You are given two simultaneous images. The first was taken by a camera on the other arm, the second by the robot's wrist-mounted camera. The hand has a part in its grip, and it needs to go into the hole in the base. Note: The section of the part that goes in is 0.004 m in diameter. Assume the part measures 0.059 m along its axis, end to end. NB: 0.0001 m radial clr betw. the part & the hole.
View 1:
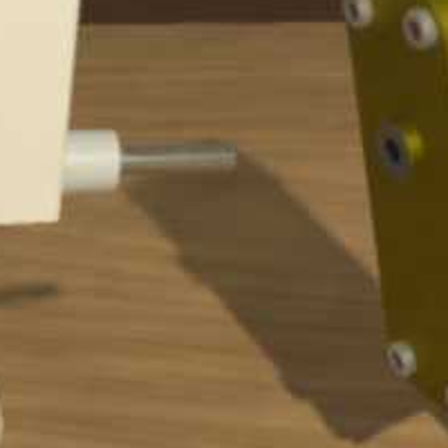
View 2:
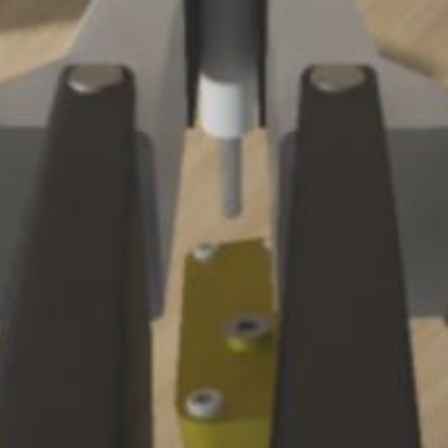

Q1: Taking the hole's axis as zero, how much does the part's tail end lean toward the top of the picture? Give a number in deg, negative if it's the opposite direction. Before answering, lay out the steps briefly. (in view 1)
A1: Tip at (235,157)
20 mm back along its center line: (97,161)
If it were straight, that would be at (104,203)
The difference has a component of 41.9 px toward the top of the picture
At about 7.34 px/mm, that's 41.9 / 7.34 = 5.7 mm
Its tail end leans asin(5.7 / 20) = 17° that way, so its tip points toward the bottom of the picture
So: 17
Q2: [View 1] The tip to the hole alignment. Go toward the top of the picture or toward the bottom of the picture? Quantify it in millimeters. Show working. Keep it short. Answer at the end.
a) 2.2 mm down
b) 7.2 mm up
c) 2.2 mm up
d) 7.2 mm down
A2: Tip at (235,157), hole at (392,150)
Gap along the axis ≈ 26.5 mm
Pushed straight in, it lands at (386,104)
Its miss has a component of 45.6 px toward the top of the picture
Scale that way ≈ 6.37 px/mm
Offset = 45.6 / 6.37 = 7.2 mm
So: d
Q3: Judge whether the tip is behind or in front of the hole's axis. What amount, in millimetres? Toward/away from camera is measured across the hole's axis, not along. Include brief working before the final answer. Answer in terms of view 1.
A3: View 1: tip at (235,157), hole at (392,150)
View 2: tip at (230,214), hole at (247,325)
Let g be the gap along the axis, d the offset away from view 1's camera, and s the offset downward in view 1
s ≈ -7.2 mm
In view 1 it looks 21.6 mm out along the axis: 0.88 g + 0.48 d + 0.01 s = 21.6
In view 2 it looks -0.1 mm across the axis (right is positive): 0.92 d - 0.4 s = -0.1
Solving: g = 26.4 mm, d = -3.2 mm
So: in front, 3.2 mm
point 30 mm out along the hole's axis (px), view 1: (222,214)
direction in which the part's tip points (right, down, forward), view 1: [0.89, 0.03, 0.46]
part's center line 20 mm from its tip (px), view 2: (229,112)
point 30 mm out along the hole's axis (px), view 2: (225,180)
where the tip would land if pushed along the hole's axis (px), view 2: (250,346)
